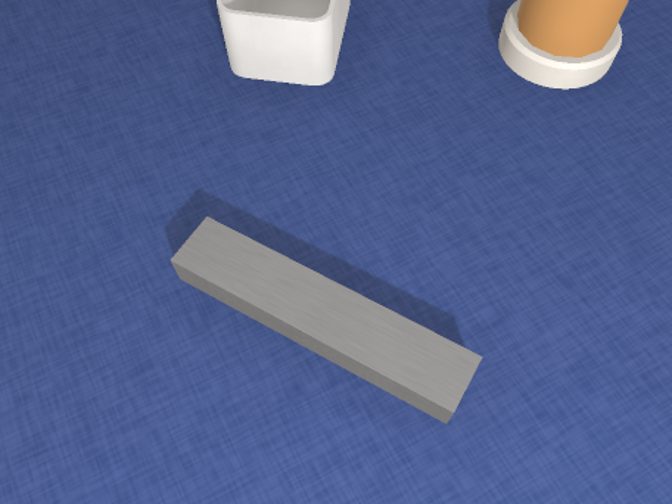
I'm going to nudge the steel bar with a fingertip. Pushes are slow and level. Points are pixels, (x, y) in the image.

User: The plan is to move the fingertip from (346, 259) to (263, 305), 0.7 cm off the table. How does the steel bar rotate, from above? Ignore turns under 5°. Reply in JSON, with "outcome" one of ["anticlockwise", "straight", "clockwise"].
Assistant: {"outcome": "anticlockwise"}
